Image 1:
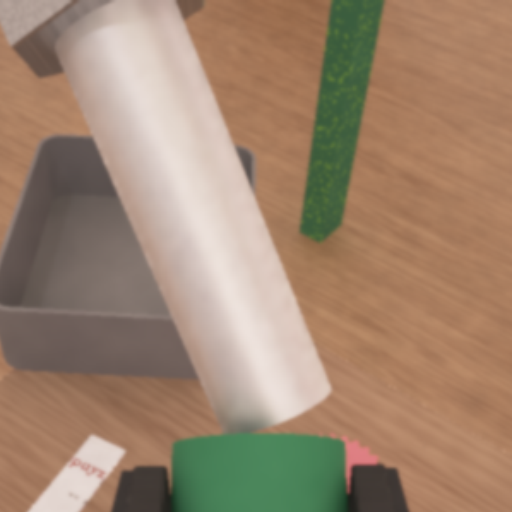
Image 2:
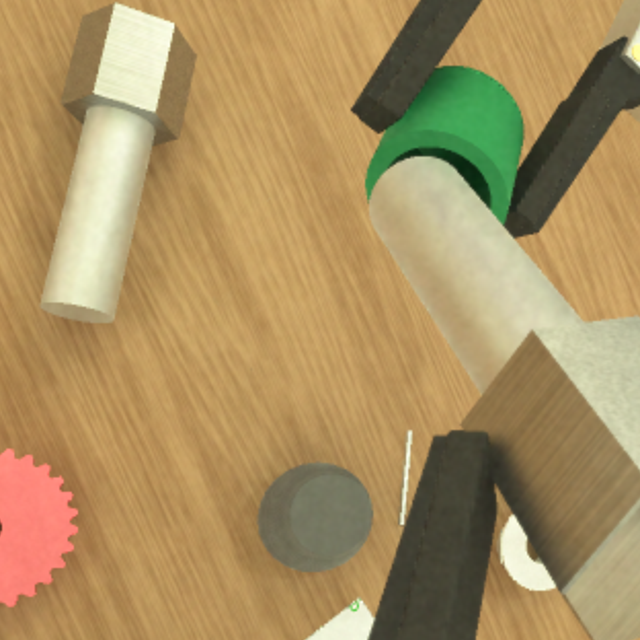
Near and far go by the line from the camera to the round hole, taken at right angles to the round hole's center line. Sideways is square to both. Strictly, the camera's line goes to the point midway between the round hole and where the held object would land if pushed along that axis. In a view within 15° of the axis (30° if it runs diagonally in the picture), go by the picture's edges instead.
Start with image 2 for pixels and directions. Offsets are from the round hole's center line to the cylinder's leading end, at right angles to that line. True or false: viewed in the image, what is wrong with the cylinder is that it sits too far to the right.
False

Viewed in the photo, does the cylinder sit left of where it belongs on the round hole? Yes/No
Yes

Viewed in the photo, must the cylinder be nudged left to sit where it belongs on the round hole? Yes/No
No

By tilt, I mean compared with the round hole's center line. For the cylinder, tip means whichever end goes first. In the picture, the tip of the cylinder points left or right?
left

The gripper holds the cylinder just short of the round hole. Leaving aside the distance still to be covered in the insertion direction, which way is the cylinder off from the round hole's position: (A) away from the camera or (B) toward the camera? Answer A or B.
B
